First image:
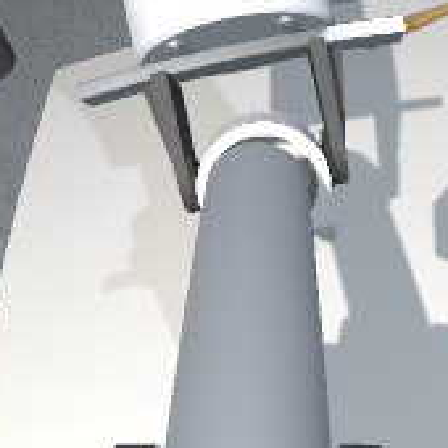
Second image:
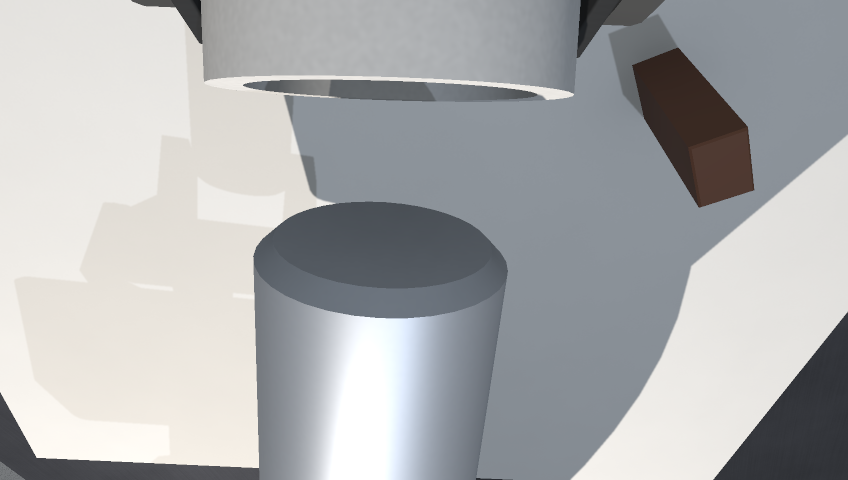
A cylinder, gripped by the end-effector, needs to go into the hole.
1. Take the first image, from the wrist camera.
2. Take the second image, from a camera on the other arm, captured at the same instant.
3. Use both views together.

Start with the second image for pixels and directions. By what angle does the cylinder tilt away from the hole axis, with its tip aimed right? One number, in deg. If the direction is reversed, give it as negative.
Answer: 3
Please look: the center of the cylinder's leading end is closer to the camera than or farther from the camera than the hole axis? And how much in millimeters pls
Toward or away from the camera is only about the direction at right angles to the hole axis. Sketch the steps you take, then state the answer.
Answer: The second image: tip at (384, 238), hole at (392, 92)
The first image: tip at (257, 184), hole at (263, 187)
Let g be the gap along the axis, d the offset away from the second image's camera, and s the offset to the right in the second image
s ≈ -0.7 mm
In the second image it looks 15.7 mm out along the axis: 1.0 g + 0.06 d = 15.7
In the first image it looks -0.6 mm out along the axis: 0.24 g + 0.94 d - 0.22 s = -0.6
Solving: g = 16.0 mm, d = -4.9 mm
Answer: 4.9 mm closer
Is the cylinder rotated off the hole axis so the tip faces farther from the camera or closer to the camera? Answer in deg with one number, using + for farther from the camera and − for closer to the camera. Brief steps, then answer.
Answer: If it were straight, the cylinder would be seen about 100° from end-on
It's seen about 113° from end-on
Its rear end leans 113 - 100 = 13° farther from the camera, so its tip points closer to the camera
Answer: -13
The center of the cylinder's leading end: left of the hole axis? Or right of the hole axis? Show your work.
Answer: Tip at (384, 238), hole at (392, 92)
Gap along the axis ≈ 16.0 mm
Pushed straight in, it lands at (386, 89)
Its miss has a component of 6.3 px left
Scale that way ≈ 9.15 px/mm
Offset = 6.3 / 9.15 = 0.7 mm
Answer: Left
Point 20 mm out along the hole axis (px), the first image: (263, 204)
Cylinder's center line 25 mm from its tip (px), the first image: (255, 228)
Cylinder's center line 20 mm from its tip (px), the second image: (374, 387)
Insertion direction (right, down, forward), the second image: [0.03, -0.98, -0.18]
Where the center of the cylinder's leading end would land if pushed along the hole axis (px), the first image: (258, 172)
